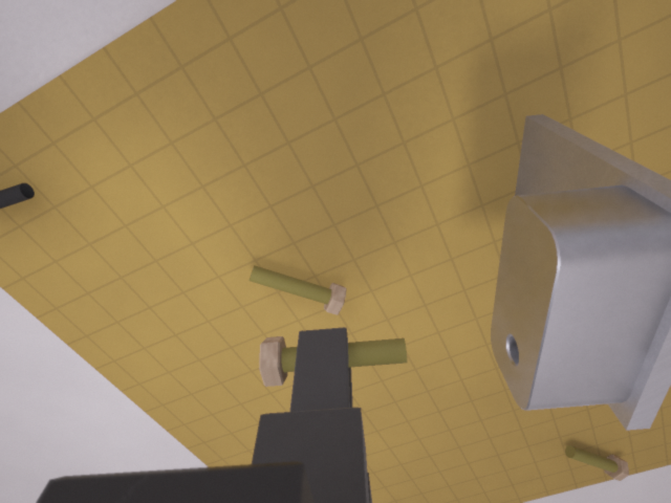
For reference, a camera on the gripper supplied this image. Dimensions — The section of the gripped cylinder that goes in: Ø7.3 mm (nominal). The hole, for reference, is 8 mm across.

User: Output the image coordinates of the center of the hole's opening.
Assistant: (512, 350)
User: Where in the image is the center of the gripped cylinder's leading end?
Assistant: (405, 350)
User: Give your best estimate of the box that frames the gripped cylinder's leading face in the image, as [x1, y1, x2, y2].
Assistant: [403, 338, 407, 362]
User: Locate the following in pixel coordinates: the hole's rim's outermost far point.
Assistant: (507, 350)
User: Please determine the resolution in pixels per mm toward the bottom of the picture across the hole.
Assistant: 3.6
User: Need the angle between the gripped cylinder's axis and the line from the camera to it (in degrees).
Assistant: 85°
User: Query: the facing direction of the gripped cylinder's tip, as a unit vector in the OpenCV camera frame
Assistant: [0.99, -0.09, -0.06]
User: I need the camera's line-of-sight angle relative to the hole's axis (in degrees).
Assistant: 71°
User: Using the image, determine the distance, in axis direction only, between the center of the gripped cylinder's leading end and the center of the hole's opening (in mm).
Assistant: 30.1 mm
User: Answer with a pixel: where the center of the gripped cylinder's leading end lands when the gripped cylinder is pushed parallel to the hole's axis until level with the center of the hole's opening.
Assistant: (507, 341)
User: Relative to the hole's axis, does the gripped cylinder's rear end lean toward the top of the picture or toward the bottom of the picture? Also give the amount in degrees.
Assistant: up, 1°
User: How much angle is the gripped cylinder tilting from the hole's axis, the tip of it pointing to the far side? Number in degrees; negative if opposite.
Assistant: -1
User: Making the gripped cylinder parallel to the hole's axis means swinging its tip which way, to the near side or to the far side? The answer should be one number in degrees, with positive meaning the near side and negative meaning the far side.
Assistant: -1
